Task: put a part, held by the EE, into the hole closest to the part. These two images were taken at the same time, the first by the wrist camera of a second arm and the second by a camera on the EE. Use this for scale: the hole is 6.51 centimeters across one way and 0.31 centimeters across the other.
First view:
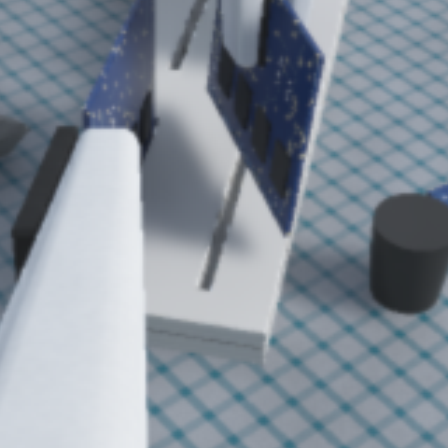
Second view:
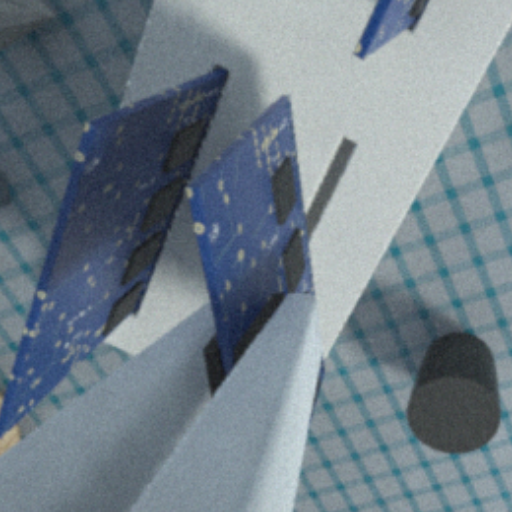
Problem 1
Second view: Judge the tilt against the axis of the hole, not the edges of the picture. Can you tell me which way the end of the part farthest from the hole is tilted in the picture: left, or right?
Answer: Right
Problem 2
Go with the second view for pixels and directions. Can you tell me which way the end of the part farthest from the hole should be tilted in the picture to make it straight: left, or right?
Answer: Left
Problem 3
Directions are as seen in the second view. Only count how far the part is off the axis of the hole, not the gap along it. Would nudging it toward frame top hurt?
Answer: Yes
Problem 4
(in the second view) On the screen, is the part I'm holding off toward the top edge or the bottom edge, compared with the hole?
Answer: top
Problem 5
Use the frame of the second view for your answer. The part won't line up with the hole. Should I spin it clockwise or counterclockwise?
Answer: Spin it 30° clockwise.
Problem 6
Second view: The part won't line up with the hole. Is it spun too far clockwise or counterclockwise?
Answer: It's spun 30° too far counterclockwise.
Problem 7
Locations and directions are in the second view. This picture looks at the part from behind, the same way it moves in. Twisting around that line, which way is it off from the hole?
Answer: Counterclockwise.
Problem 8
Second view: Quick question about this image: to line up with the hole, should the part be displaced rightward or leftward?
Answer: It should be displaced leftward.
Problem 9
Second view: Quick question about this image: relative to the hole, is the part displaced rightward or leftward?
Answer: It's displaced rightward.
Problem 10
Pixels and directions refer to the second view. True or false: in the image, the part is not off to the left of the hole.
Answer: True
